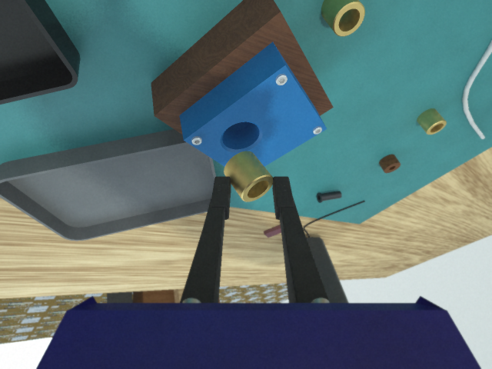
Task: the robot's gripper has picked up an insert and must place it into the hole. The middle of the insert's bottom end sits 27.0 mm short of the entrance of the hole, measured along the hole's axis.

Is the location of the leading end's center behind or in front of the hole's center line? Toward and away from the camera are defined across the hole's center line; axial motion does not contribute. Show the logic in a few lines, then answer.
Leading end at [239, 164], hole at [241, 138]
Gap along the axis ≈ 27.0 mm
Pushed straight in, it lands at [229, 130]
Its miss has a component of 11.3 px toward the viewer
Scale that way ≈ 1.11 px/mm
Offset = 11.3 / 1.11 = 10.2 mm
Answer: In front
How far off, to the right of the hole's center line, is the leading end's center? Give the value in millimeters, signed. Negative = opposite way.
-5.7
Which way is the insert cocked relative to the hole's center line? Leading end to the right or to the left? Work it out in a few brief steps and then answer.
Leading end at [239, 164]
10 mm back along its center line: [249, 177]
If it were straight, that would be at [243, 179]
The difference has a component of 5.5 px to the right
At about 1.87 px/mm, that's 5.5 / 1.87 = 2.9 mm
Its back end leans asin(2.9 / 10) = 17° that way, so its leading end points to the left
Answer: Left
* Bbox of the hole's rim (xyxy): [222, 123, 260, 151]
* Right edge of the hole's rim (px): [260, 132]
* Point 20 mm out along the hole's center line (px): [249, 162]
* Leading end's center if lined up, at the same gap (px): [252, 171]
